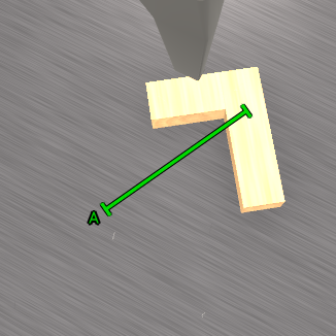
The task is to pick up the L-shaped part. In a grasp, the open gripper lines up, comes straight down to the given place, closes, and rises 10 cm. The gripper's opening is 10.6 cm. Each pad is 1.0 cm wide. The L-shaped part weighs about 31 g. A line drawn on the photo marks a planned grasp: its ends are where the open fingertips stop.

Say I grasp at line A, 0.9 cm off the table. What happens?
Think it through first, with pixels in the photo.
Open fingertips: [105, 209] and [246, 111]
Way in: a finger hits the L-shaped part at [244, 100].
Answer: A finger hits the L-shaped part on the way in.
